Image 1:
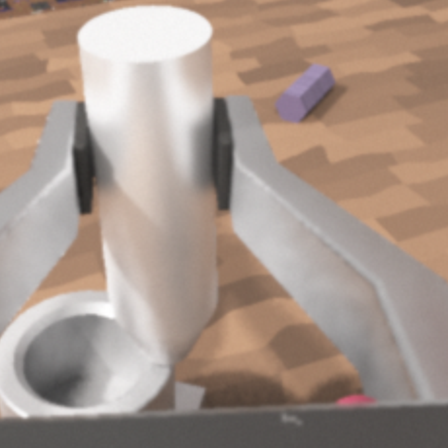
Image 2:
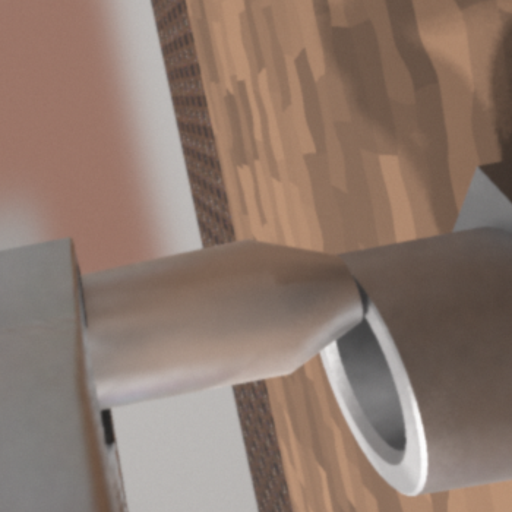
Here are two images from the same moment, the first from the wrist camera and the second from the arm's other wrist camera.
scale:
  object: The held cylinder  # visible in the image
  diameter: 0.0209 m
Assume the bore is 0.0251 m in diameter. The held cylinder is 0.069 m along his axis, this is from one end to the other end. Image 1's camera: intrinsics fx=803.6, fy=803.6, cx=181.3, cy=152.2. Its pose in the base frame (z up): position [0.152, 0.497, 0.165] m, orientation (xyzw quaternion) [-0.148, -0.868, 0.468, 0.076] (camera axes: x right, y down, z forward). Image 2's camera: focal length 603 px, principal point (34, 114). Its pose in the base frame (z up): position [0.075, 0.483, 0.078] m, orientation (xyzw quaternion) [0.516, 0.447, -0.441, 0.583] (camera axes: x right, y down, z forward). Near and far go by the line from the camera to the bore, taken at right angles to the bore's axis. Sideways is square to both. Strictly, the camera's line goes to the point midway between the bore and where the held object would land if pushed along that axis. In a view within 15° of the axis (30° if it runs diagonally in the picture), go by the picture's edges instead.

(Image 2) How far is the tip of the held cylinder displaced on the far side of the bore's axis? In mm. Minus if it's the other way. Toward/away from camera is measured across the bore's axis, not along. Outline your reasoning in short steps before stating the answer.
Image 2: tip at (345, 287), bore at (356, 368)
Image 1: tip at (166, 345), bore at (84, 351)
Let g be the gap along the axis, d the offset away from image 2's camera, and s the offset downward in image 2
s ≈ -12.0 mm
In image 2 it looks -2.6 mm out along the axis: 0.95 g + 0.3 d + 0.02 s = -2.6
In image 1 it looks 16.7 mm across the axis (right is positive): -0.6 d - 0.8 s = 16.7
Solving: g = 1.3 mm, d = -11.8 mm
Answer: -11.8

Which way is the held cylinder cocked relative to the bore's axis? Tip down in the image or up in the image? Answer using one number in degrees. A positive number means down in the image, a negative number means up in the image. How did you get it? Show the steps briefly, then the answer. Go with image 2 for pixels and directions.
Tip at (345, 287)
30 mm back along its center line: (157, 326)
If it were straight, that would be at (157, 322)
The difference has a component of 2.9 px down in the image
At about 6.61 px/mm, that's 2.9 / 6.61 = 0.4 mm
Its tail end leans asin(0.4 / 30) = 1° that way, so its tip points up in the image
Answer: -1
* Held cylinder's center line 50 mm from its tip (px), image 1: (152, 135)
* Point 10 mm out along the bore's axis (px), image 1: (80, 316)
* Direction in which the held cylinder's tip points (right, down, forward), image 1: [0.04, 0.84, 0.54]
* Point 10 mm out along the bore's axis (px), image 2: (296, 378)
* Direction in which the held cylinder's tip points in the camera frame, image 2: [0.97, -0.23, -0.09]
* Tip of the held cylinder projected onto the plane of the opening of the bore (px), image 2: (353, 286)
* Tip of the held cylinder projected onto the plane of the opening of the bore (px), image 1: (167, 349)
